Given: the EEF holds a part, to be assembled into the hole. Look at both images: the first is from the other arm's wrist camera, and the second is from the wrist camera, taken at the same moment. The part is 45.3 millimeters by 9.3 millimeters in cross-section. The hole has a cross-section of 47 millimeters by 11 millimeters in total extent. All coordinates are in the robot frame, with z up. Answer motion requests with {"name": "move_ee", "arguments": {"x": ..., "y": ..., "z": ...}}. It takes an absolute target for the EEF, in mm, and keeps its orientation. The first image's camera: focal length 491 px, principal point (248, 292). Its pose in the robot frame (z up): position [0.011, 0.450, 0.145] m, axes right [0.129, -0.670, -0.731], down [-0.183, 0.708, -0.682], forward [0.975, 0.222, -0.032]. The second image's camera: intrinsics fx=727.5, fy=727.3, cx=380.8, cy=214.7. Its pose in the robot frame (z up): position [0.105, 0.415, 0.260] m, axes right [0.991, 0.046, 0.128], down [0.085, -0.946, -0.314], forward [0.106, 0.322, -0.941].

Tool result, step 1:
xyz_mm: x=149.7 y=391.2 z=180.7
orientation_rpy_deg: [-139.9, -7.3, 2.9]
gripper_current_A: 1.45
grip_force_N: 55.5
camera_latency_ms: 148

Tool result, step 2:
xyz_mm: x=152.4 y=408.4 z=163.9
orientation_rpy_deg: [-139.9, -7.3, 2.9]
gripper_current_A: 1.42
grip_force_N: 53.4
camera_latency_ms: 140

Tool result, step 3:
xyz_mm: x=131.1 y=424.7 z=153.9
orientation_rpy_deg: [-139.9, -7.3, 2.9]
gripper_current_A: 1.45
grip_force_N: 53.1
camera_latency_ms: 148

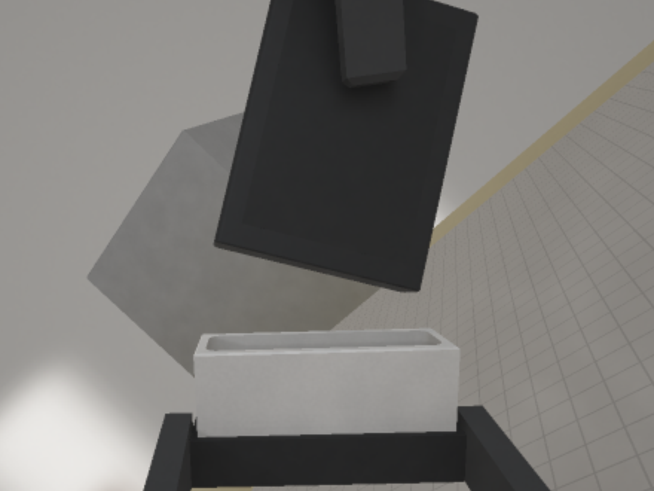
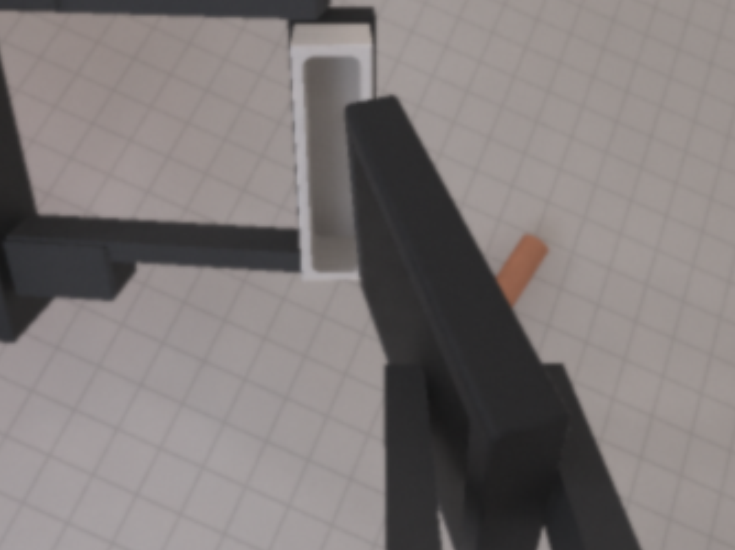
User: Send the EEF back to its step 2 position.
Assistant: {"name": "move_ee", "arguments": {"x": 152.4, "y": 408.4, "z": 163.9}}

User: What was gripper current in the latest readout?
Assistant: 1.45 A

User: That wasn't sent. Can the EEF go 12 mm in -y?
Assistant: {"name": "move_ee", "arguments": {"x": 131.1, "y": 412.7, "z": 153.9}}
